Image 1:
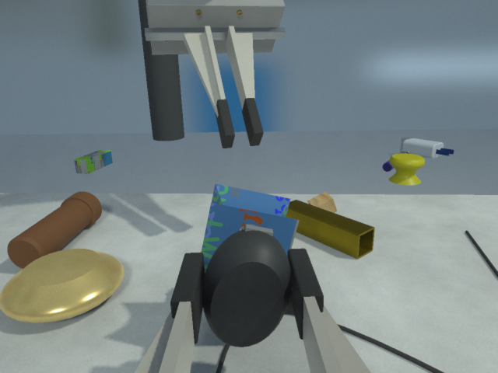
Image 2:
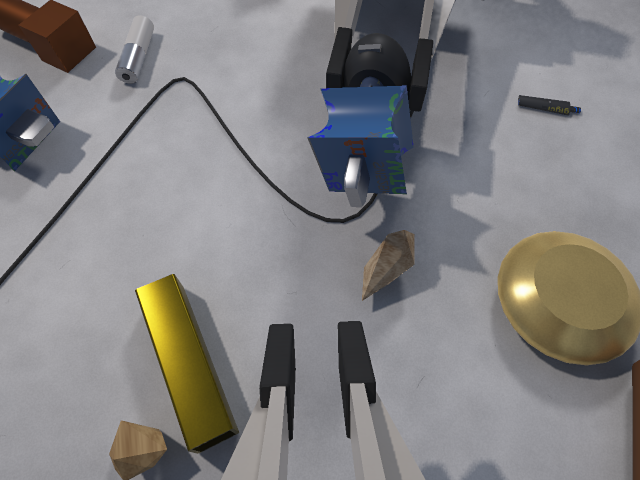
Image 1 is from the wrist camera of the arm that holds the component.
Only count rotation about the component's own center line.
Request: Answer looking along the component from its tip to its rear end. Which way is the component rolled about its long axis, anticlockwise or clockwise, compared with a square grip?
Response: anticlockwise
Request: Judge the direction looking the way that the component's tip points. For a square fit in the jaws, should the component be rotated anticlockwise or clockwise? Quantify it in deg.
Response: anticlockwise, 14°
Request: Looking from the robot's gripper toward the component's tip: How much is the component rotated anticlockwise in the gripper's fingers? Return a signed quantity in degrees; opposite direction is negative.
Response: -14
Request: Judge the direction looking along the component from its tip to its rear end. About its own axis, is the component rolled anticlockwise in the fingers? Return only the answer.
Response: yes
